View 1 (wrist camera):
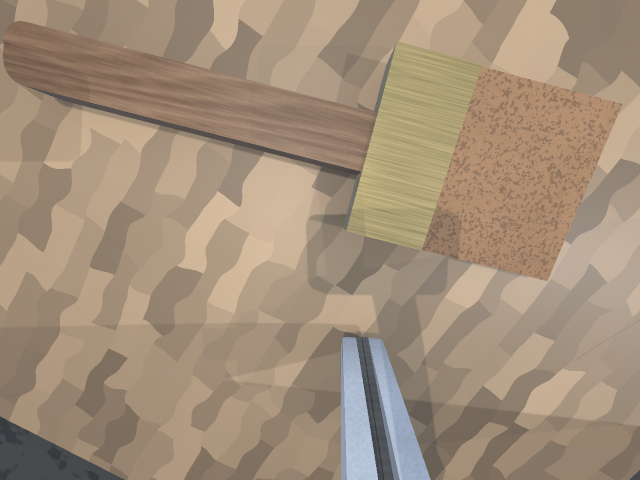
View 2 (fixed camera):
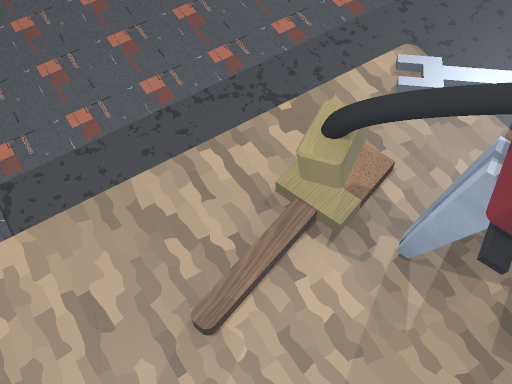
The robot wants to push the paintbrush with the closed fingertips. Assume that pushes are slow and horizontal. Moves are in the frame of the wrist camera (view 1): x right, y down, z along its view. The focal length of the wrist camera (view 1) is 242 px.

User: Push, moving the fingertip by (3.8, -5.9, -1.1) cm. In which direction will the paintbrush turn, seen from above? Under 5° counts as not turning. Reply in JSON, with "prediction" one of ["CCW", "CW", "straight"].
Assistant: {"prediction": "CCW"}

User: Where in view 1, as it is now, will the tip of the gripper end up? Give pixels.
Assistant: (473, 186)

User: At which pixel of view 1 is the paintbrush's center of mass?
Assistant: (369, 147)

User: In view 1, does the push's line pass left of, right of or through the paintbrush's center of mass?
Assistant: Right of it

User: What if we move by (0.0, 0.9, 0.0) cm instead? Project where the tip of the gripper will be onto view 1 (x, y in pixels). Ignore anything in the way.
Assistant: (360, 366)

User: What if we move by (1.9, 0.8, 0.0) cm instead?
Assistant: (408, 363)
